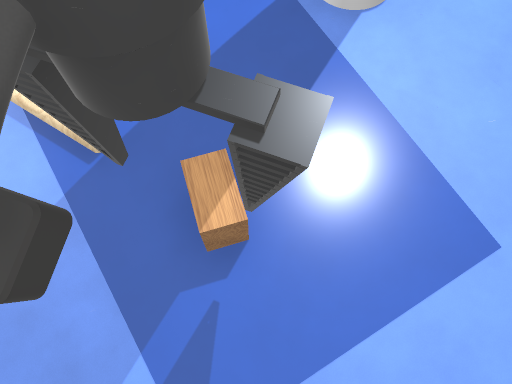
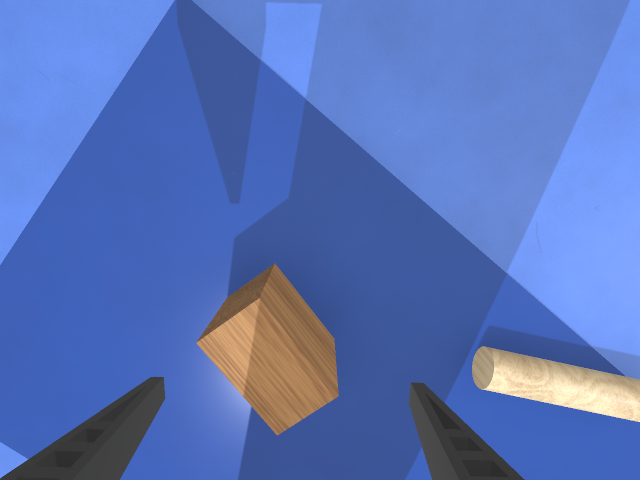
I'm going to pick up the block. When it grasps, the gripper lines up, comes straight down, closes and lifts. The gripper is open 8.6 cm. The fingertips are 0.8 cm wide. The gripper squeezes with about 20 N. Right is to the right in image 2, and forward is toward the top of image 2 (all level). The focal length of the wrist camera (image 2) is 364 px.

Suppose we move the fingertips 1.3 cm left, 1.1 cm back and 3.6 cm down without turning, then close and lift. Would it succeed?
Yes

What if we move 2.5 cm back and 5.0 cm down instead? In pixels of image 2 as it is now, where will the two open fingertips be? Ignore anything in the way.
[211, 370] and [383, 374]
